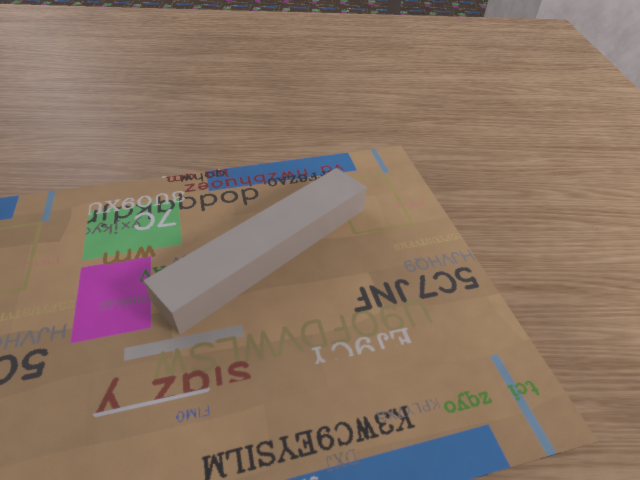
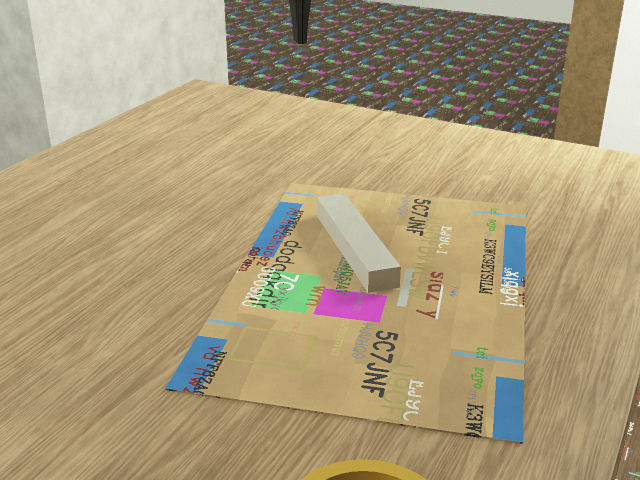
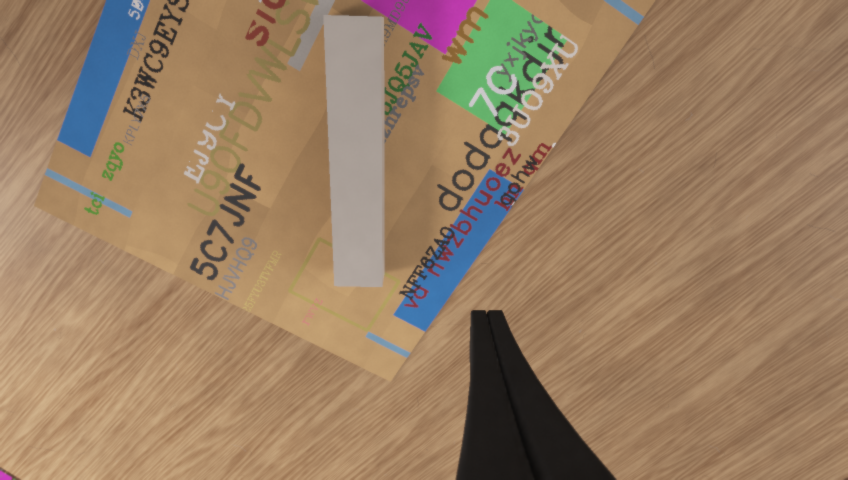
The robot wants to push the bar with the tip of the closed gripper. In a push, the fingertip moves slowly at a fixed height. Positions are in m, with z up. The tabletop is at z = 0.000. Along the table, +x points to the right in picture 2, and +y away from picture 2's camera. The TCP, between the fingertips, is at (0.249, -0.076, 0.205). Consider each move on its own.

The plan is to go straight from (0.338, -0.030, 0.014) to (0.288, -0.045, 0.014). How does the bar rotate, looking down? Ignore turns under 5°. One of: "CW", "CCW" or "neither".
CCW

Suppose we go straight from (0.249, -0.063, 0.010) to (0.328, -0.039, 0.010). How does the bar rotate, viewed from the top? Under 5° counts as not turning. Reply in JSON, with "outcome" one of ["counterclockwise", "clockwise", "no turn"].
{"outcome": "clockwise"}

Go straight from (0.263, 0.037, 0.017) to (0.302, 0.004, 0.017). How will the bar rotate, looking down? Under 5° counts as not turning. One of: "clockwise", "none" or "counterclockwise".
clockwise

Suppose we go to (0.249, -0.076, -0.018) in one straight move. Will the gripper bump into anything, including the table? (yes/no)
yes

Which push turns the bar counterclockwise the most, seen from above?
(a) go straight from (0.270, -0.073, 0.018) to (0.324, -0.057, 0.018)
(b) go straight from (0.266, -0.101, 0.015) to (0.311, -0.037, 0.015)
(a)

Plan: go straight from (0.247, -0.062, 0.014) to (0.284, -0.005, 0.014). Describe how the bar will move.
It slides, and turns clockwise by about 10° (seen from above).
